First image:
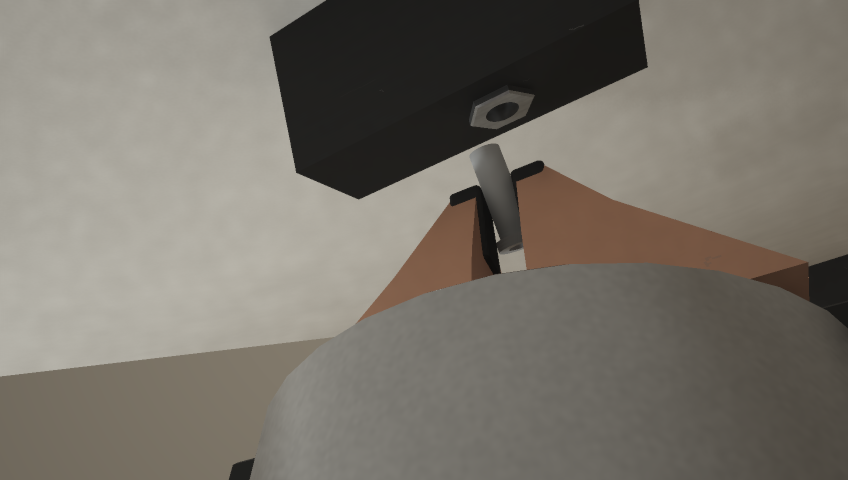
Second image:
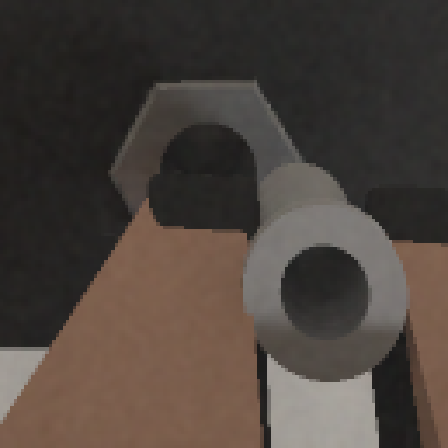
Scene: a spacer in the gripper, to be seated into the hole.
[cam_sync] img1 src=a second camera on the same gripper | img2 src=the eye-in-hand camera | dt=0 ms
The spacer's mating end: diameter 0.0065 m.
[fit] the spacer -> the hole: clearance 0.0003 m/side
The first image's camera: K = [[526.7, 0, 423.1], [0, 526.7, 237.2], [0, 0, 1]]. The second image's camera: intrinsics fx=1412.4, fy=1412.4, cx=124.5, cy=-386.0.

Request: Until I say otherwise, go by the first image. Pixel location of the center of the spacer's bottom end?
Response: [484, 151]
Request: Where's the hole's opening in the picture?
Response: [502, 112]
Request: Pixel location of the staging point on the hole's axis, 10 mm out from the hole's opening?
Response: [516, 154]
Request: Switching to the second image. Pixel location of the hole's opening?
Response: [208, 173]
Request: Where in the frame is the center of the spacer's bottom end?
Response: [300, 213]
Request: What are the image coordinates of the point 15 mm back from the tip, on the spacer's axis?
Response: [316, 265]
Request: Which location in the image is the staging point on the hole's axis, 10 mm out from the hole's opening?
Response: [213, 211]
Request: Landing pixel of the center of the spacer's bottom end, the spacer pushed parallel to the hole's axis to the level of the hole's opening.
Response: [290, 186]
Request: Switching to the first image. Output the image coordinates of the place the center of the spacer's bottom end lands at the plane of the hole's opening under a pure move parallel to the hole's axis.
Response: [474, 122]
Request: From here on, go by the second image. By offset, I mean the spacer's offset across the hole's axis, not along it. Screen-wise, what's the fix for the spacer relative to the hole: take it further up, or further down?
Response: Take it further up on the screen.
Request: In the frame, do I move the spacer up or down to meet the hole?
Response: up
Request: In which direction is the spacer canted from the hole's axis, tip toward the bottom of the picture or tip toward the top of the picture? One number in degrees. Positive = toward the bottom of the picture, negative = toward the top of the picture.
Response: 4
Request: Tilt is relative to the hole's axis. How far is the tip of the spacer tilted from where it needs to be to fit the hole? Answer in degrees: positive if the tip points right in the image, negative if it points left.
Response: +2°
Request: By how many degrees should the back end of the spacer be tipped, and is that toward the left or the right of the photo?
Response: 2°, toward the right.
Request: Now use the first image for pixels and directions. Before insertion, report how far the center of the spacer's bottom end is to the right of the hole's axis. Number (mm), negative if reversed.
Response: -6
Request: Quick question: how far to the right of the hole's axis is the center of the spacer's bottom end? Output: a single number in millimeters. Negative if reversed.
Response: -6
